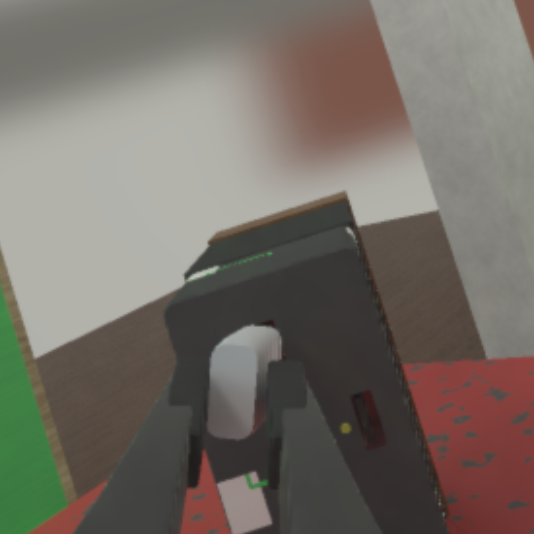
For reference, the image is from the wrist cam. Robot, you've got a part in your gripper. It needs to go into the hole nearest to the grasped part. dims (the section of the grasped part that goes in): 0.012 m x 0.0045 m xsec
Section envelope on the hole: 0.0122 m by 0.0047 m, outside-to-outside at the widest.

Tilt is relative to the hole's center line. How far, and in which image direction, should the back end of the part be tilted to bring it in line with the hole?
8° to the right

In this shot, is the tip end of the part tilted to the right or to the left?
It's tilted to the right.

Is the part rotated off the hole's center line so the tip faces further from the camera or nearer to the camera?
Further

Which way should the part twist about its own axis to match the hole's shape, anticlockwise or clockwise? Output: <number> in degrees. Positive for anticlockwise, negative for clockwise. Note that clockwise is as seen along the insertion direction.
21

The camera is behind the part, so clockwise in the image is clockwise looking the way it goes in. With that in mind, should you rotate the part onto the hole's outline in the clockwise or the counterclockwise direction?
Rotate it in the counterclockwise direction.

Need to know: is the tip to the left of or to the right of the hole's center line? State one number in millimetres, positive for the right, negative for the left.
0.0
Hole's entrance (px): (271, 350)
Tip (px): (269, 358)
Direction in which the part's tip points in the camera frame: [0.12, 0.17, 0.98]
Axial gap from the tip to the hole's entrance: 5.8 mm
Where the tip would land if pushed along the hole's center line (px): (271, 350)
